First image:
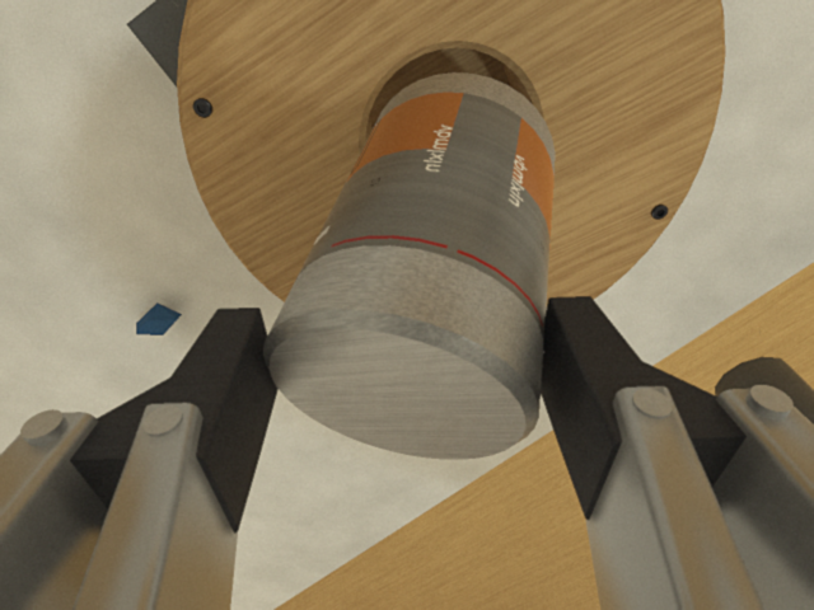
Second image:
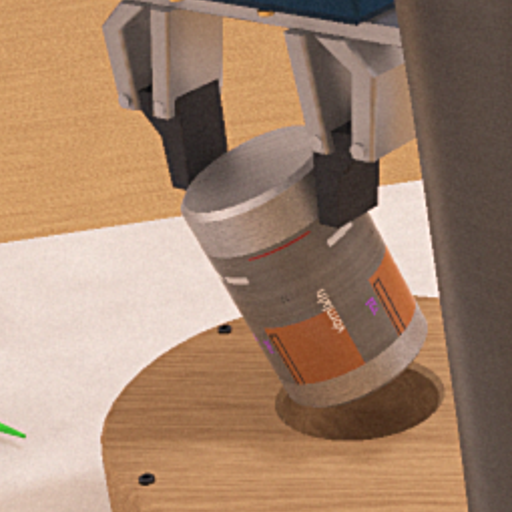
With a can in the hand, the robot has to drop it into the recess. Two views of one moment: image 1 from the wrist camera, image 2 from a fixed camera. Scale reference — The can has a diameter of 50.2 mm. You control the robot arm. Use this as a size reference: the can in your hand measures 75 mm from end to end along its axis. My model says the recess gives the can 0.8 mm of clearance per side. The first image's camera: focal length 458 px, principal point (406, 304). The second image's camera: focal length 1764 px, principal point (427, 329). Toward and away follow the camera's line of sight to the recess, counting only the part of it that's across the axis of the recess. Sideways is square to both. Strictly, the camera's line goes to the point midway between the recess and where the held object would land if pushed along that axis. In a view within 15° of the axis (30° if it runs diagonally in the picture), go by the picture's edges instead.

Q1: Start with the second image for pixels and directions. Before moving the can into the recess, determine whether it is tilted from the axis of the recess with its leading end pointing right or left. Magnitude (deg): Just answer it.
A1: right, 21.1°

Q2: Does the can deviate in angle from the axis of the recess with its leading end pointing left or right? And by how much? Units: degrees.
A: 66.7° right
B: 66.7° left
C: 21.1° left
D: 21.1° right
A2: D

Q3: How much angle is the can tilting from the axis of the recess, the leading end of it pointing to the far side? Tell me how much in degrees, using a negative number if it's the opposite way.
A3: 1.4

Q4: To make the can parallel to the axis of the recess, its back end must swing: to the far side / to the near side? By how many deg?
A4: far side, 1.4°
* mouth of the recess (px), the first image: (451, 146)
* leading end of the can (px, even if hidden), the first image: (460, 161)
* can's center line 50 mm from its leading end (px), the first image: (422, 298)
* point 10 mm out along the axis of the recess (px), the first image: (454, 157)
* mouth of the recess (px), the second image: (359, 396)
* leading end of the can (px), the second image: (359, 361)
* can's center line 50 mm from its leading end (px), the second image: (289, 235)
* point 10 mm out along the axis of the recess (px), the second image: (357, 369)
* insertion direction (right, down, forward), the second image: [0.06, 0.88, 0.46]
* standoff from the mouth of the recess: 13.5 mm
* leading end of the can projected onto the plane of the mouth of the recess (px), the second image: (362, 397)
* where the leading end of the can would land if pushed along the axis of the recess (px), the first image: (455, 145)
